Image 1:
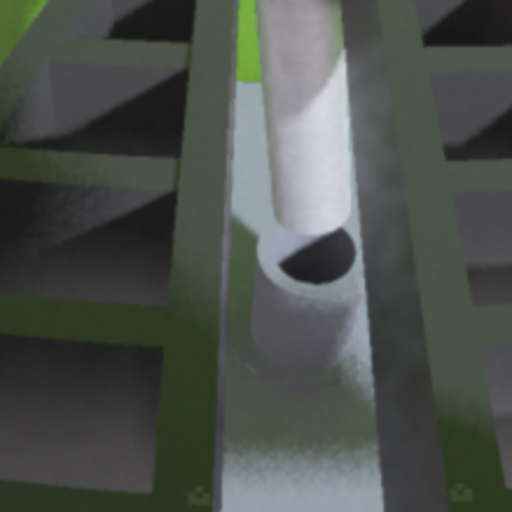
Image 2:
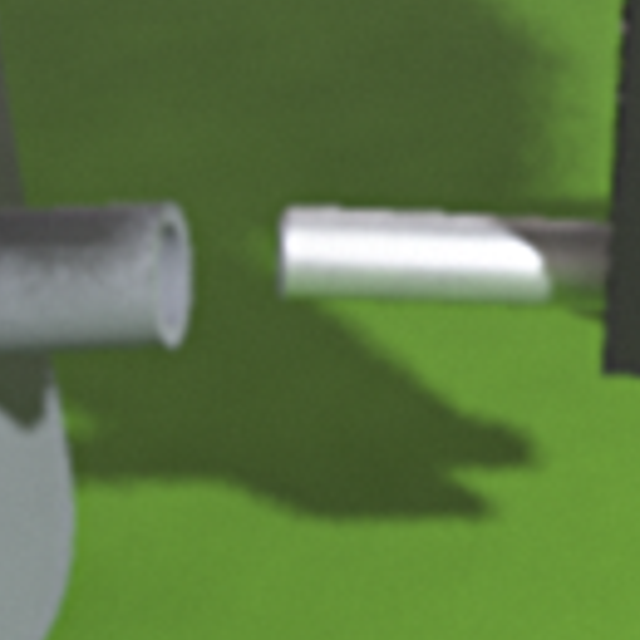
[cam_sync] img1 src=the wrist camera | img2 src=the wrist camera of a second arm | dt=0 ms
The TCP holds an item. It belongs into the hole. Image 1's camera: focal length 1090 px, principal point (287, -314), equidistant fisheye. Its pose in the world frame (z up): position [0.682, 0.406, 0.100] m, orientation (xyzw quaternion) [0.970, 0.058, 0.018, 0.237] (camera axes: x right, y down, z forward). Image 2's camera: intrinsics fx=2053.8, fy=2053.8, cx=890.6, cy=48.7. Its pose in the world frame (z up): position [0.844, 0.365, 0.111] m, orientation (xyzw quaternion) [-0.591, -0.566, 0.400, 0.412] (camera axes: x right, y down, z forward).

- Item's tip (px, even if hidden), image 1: (312, 212)
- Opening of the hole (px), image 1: (314, 250)
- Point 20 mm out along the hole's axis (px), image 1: (333, 126)
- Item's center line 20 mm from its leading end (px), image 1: (301, 45)
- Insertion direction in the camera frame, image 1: [-0.06, 0.89, 0.46]
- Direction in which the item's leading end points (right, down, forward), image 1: [0.06, 0.95, 0.32]
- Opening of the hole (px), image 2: (171, 274)
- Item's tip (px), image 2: (280, 252)
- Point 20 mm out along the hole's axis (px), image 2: (429, 262)
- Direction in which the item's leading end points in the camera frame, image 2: [-0.97, -0.07, -0.25]
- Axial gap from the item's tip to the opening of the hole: 8 mm
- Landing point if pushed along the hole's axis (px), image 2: (172, 257)
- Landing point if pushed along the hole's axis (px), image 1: (305, 258)
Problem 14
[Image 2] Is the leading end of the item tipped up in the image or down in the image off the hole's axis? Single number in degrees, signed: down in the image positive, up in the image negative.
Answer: -5.3
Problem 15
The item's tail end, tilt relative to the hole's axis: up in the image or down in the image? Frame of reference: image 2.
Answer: Down
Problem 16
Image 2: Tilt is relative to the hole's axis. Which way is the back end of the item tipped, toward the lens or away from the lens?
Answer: Away from the lens
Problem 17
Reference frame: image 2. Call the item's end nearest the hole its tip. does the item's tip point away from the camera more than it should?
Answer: no
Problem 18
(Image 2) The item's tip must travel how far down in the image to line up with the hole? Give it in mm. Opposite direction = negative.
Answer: +1
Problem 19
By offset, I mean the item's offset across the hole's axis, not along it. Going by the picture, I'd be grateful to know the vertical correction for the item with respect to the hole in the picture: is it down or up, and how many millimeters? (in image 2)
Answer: Down, 1 mm
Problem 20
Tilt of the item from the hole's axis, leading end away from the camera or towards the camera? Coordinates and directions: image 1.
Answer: Towards
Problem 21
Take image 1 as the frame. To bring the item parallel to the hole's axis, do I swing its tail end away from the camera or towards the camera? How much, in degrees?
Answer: Towards, 8.0°
